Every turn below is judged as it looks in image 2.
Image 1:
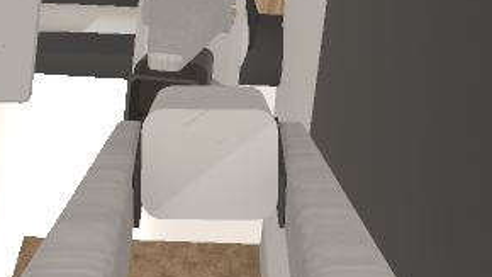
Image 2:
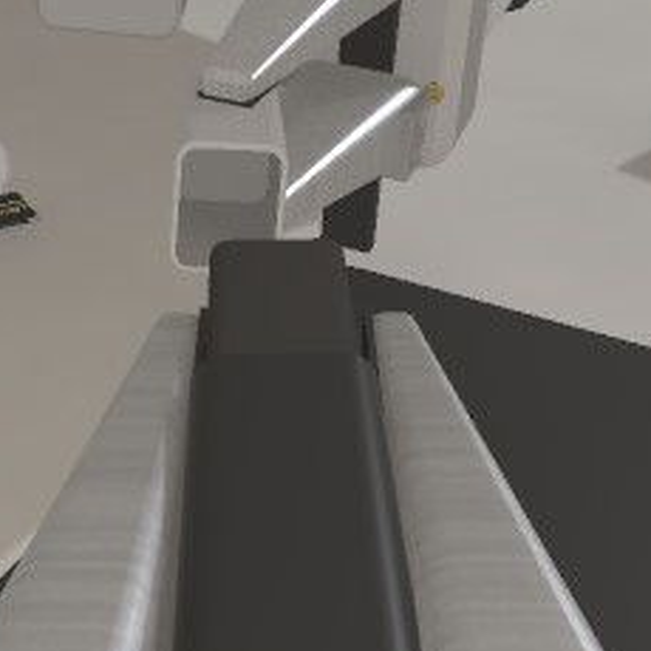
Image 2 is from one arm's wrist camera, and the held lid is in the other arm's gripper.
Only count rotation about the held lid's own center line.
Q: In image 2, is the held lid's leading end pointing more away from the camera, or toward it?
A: Toward
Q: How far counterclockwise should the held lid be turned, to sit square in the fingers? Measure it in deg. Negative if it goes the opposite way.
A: 0
